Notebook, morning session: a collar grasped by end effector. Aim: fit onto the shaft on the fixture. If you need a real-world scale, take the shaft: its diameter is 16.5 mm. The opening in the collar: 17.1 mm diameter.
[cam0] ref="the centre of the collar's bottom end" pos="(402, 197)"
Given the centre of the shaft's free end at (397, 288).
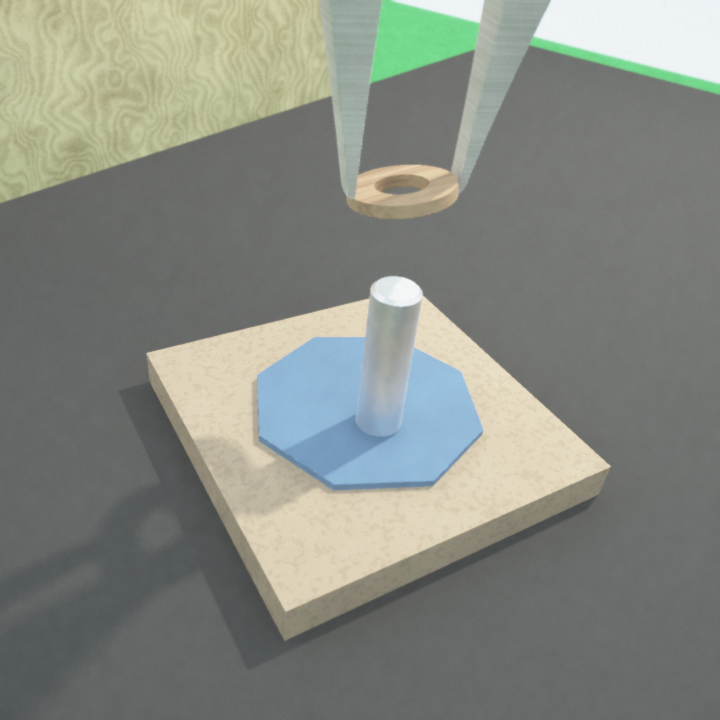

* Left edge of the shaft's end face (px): (375, 285)
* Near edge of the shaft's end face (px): (395, 300)
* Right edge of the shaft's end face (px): (419, 291)
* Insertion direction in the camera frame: [-0.09, 0.79, 0.61]
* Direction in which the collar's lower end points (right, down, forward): [0.08, 0.83, 0.56]
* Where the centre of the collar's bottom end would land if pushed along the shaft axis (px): (393, 261)

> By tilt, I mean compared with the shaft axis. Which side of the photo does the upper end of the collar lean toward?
The left.

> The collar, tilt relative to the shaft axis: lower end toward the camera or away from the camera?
Toward

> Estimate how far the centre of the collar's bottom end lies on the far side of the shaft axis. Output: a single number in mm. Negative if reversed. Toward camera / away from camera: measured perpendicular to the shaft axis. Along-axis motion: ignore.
+17
